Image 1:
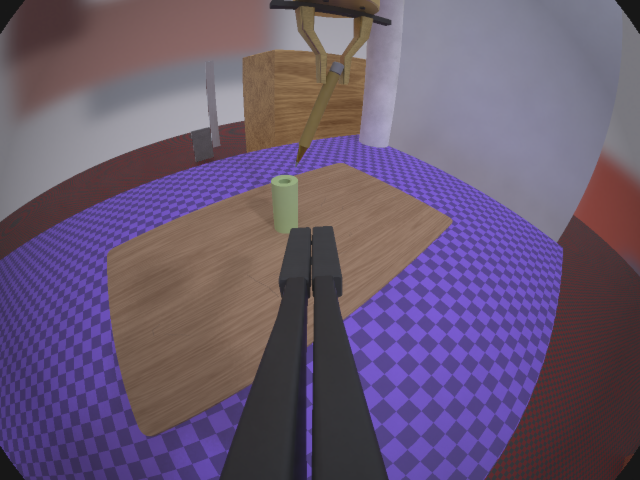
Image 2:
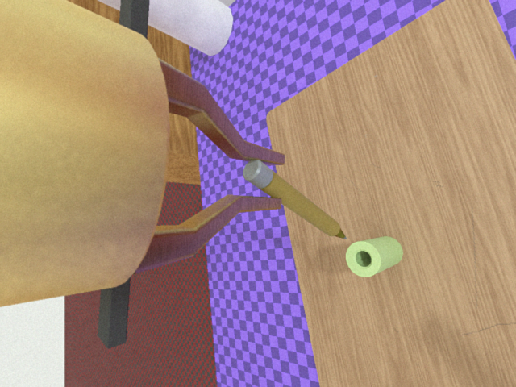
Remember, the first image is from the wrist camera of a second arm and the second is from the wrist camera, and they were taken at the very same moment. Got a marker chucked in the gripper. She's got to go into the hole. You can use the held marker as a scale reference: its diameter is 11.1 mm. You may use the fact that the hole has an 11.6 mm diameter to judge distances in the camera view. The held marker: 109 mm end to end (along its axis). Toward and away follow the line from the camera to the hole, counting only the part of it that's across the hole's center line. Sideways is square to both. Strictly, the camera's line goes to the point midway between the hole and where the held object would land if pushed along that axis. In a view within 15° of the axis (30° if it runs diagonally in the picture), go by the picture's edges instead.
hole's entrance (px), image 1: (284, 180)
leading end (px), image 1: (295, 167)
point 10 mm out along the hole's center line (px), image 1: (284, 170)
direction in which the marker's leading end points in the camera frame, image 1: [-0.37, 0.80, 0.47]
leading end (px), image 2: (346, 238)
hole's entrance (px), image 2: (362, 259)
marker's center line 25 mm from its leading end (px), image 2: (330, 227)
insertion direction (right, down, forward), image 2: [0.67, 0.05, 0.74]
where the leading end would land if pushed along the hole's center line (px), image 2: (350, 237)
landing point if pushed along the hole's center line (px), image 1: (295, 174)
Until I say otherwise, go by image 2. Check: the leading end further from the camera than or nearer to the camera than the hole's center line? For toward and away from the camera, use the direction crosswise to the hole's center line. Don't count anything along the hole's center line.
further
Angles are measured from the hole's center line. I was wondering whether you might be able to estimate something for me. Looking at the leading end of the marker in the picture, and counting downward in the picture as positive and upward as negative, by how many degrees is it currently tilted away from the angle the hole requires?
+19.9°
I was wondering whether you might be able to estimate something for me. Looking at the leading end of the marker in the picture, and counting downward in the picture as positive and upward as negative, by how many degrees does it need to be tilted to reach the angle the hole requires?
-19.9°
